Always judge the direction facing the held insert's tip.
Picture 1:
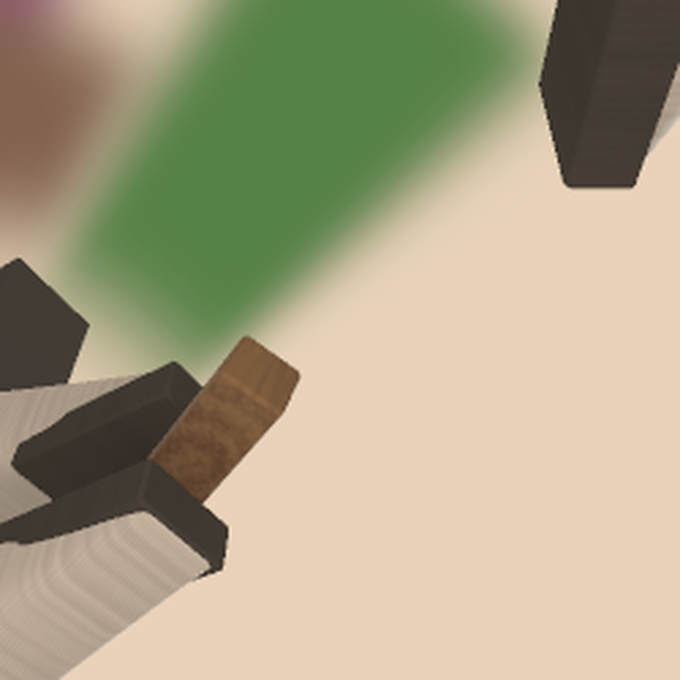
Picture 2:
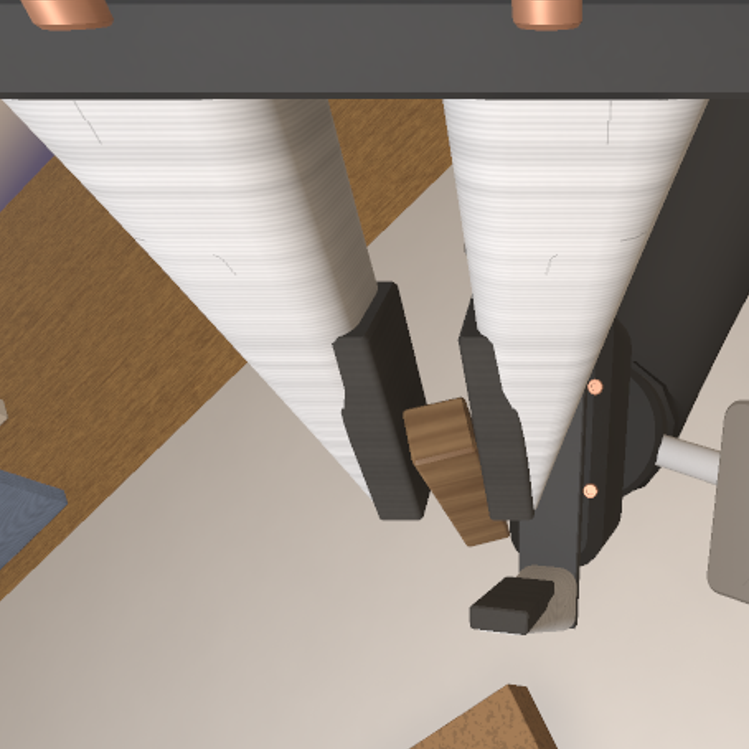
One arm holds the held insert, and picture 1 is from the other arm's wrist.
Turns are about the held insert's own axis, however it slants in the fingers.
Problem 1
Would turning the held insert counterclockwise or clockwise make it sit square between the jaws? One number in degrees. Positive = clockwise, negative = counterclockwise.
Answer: -15.0
